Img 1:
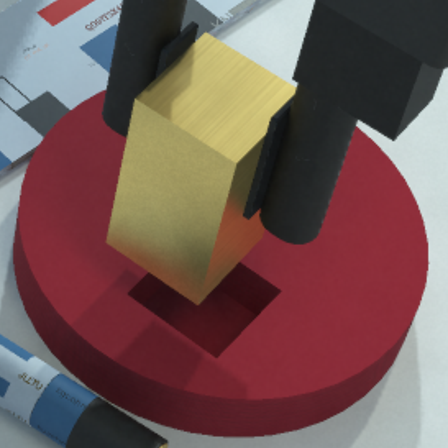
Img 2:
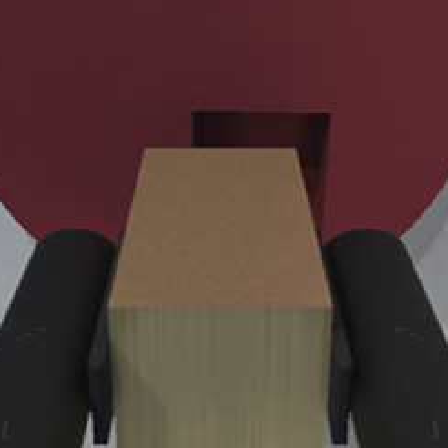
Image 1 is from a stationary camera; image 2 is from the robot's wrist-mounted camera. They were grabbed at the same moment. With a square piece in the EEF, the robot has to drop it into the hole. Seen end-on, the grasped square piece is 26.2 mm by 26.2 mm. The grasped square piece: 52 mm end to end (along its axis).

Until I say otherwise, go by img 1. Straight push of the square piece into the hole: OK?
Not yet. Move the square piece 8 mm right and 2 mm closer to the camera. Then push it straight in.
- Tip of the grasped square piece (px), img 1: (184, 239)
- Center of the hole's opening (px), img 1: (204, 292)
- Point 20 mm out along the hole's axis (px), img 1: (217, 242)
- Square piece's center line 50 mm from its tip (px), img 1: (219, 101)
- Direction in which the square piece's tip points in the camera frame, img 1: [-0.02, 0.65, 0.76]
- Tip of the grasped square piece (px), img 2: (220, 216)
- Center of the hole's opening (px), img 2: (259, 175)
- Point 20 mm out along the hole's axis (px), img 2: (264, 220)
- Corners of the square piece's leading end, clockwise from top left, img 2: (145, 148), (295, 148), (290, 279), (149, 279)
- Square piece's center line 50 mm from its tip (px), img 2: (220, 390)
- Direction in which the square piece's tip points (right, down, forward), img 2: [0.00, -0.37, 0.93]
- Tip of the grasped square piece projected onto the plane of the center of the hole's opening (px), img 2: (220, 182)
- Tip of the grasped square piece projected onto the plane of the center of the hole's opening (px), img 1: (174, 277)
